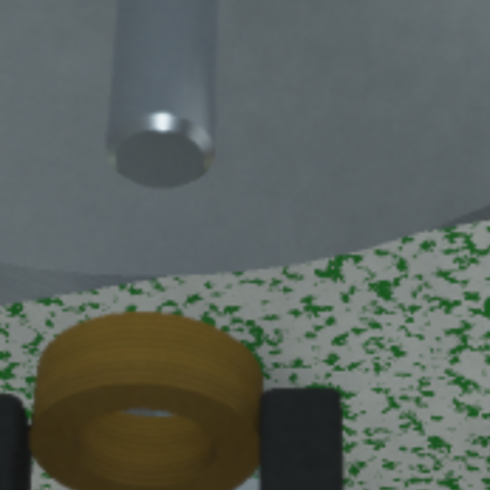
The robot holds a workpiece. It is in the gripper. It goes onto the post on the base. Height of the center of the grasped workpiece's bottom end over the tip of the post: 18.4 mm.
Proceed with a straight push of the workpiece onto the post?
Not yet. Move the workpiece 5 mm toward the viewer. Then slide it straight on.
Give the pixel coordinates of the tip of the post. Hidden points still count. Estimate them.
(160, 159)
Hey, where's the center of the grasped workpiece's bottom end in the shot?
(150, 377)
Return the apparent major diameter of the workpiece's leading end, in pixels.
226
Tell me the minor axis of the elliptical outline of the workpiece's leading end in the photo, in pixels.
129
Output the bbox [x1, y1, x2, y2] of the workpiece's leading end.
[37, 309, 262, 438]
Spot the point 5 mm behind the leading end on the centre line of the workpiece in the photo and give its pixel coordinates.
(147, 430)
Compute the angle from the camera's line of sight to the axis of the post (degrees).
49.2
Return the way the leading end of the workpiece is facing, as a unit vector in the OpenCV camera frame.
[0.03, -0.84, 0.55]
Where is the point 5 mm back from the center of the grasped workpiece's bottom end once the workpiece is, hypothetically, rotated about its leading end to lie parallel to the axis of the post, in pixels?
(147, 431)
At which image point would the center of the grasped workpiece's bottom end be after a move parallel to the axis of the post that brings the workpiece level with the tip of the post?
(159, 197)
